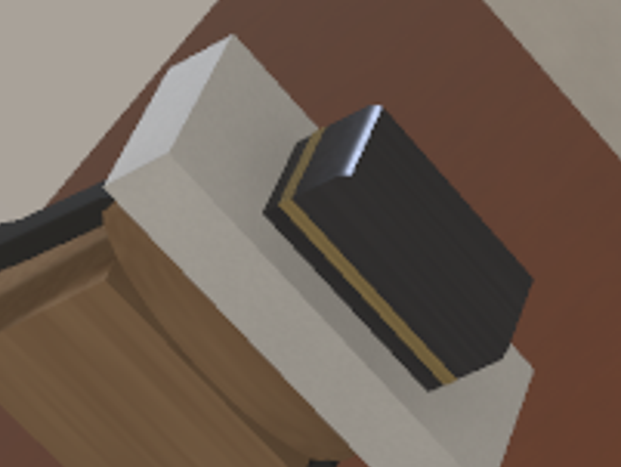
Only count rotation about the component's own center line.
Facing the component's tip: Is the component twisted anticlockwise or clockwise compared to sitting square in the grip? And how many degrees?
5 degrees anticlockwise
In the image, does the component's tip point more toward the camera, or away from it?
toward
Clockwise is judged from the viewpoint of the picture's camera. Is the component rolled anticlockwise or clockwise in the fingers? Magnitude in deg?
5 degrees anticlockwise
